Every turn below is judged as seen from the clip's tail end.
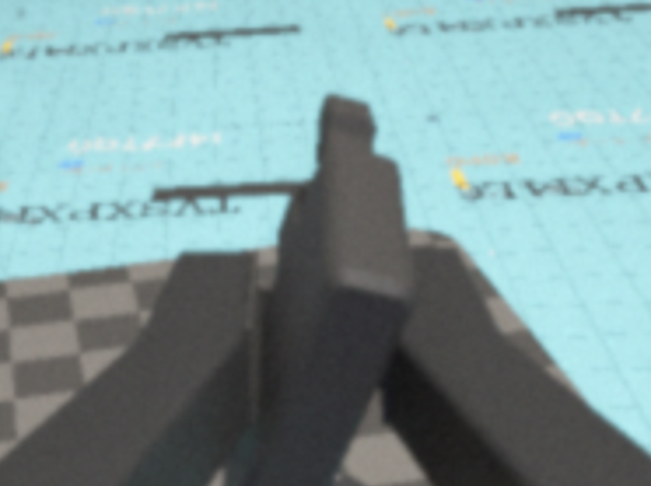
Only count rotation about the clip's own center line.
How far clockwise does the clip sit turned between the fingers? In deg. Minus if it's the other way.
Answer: 18
